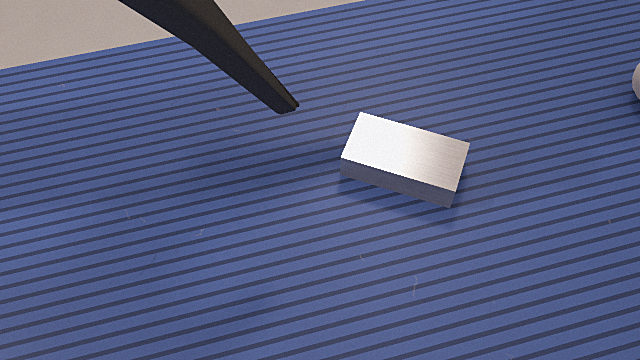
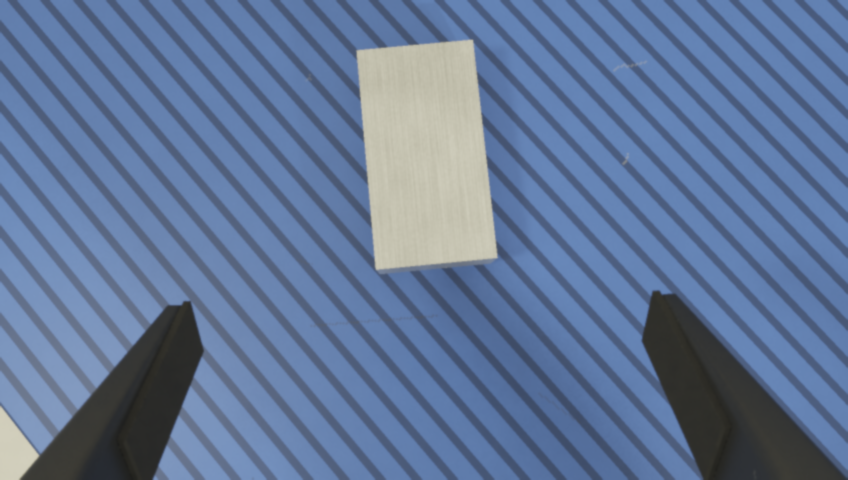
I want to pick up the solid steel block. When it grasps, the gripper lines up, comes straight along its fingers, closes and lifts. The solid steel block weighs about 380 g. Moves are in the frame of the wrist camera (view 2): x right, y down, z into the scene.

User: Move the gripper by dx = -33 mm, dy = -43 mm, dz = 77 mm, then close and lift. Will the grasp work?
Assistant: No.
